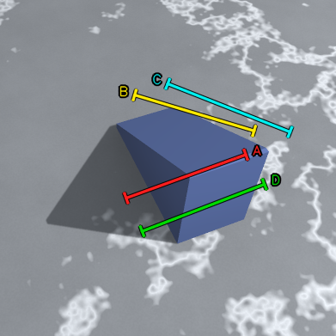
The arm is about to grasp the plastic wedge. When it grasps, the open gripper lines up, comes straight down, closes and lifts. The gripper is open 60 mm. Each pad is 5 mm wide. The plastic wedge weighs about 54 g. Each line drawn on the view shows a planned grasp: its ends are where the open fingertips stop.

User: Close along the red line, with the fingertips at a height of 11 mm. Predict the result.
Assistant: It's held firmly, and lifts cleanly.
